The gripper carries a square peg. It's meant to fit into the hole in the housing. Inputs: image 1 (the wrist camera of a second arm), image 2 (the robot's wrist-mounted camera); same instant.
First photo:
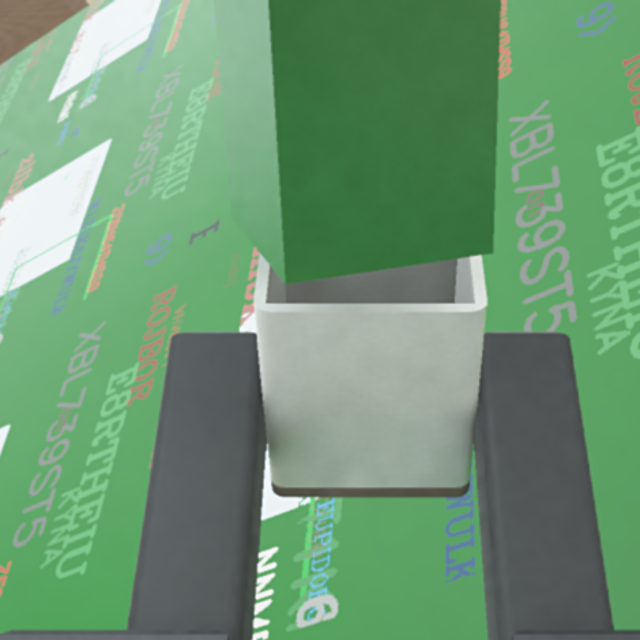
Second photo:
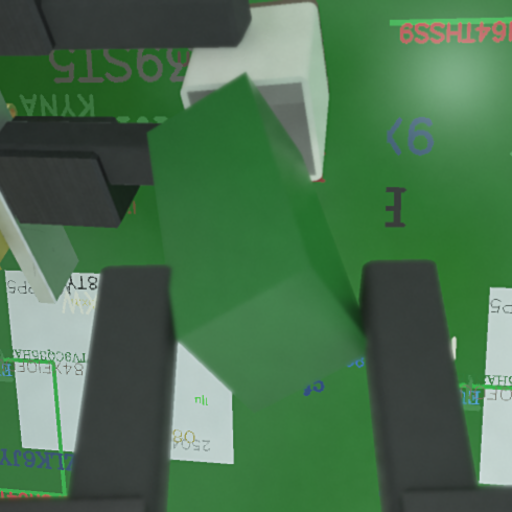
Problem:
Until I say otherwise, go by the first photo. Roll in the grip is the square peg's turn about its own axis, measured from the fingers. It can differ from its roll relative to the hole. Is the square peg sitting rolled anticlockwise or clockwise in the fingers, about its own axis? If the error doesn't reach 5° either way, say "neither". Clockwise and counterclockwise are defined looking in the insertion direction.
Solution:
Anticlockwise
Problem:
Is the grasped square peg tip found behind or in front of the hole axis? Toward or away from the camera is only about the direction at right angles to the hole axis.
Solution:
In front
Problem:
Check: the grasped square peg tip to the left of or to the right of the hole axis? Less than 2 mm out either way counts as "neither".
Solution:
neither
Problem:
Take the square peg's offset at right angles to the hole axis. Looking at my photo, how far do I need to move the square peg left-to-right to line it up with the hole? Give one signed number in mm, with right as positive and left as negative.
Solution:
+2 mm
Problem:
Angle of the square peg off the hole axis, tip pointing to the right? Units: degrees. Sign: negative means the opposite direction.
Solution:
+1.1
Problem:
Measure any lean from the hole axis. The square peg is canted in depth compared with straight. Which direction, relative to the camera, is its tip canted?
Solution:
Toward the camera
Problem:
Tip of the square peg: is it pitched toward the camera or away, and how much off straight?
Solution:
Toward, 16.4°
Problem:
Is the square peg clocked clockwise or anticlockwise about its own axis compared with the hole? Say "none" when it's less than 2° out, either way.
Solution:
Anticlockwise
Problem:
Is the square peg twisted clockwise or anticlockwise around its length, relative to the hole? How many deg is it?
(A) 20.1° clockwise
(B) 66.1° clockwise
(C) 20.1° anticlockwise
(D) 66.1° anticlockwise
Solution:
C
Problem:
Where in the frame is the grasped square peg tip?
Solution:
(355, 235)
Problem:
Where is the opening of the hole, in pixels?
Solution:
(370, 242)
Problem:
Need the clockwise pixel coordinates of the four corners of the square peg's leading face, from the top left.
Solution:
(232, 219), (412, 195), (493, 253), (285, 284)
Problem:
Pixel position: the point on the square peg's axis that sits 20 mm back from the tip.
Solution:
(350, 40)
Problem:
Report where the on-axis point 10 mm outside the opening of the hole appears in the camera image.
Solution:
(370, 164)
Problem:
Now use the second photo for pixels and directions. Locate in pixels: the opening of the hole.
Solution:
(253, 135)
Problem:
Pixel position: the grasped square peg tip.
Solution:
(226, 143)
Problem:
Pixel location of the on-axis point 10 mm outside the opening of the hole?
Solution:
(248, 167)
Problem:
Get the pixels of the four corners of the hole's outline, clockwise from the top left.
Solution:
(186, 91), (301, 82), (316, 175), (211, 182)
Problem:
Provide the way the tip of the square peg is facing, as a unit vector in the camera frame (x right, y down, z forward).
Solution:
[-0.19, -0.68, 0.71]
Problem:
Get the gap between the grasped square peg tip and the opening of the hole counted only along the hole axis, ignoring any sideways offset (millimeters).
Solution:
4 mm
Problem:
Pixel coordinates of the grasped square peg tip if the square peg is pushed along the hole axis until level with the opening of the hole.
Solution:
(229, 130)
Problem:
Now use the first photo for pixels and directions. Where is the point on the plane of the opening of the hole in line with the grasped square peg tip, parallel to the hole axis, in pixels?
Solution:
(356, 267)
